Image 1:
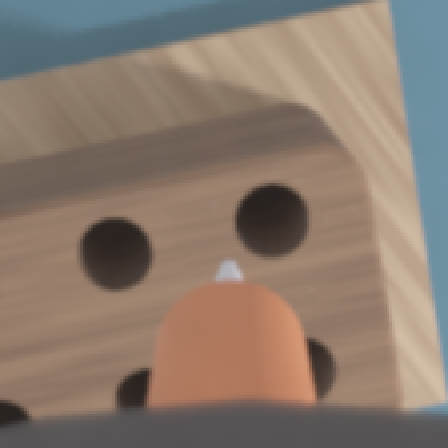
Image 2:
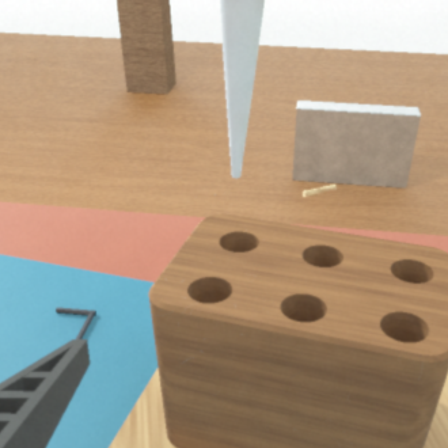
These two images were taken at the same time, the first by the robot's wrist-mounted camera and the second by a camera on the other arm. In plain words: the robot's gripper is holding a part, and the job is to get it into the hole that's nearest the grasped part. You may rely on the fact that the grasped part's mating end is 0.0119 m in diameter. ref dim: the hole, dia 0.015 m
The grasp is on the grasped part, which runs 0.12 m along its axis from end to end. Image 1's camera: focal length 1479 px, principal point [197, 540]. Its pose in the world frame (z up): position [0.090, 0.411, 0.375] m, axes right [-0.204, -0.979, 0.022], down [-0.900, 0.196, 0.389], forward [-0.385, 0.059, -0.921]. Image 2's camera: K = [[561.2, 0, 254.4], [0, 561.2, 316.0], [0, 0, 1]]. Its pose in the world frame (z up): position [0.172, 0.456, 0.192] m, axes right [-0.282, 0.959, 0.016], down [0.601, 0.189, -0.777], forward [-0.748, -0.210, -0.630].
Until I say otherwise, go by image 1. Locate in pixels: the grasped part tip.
[228, 267]

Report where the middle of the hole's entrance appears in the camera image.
[272, 221]

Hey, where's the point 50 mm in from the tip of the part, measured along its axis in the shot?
[230, 349]

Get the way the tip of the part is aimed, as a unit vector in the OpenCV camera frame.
[0.01, -0.40, 0.92]

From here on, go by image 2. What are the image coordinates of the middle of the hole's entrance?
[210, 289]

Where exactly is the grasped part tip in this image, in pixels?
[236, 176]

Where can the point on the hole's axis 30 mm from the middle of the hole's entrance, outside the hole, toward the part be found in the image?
[206, 208]

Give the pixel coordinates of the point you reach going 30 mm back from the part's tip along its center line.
[240, 61]

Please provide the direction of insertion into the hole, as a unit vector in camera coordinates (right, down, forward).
[-0.02, 0.78, 0.63]

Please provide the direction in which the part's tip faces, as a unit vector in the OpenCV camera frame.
[-0.05, 0.77, 0.63]

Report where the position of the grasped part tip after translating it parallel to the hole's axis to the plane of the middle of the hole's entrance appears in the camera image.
[236, 299]

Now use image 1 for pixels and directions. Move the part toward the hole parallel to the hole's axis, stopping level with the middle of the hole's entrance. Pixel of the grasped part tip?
[219, 220]

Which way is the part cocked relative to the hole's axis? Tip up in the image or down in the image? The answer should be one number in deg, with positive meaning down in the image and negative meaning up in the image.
-1

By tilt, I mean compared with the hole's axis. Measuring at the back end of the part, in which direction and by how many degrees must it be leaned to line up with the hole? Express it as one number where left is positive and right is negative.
-2°

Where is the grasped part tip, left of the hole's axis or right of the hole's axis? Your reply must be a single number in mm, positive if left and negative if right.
10

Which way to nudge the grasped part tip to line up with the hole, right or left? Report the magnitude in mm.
Right, 10 mm

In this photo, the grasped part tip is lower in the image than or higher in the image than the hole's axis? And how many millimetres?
0 mm

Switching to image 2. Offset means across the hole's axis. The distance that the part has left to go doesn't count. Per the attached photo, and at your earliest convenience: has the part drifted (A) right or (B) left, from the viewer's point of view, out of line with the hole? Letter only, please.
A

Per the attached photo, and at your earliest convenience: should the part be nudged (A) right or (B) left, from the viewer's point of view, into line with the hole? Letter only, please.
B

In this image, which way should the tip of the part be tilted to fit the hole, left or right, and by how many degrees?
Right, 2 degrees

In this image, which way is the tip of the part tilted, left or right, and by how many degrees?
Left, 2 degrees
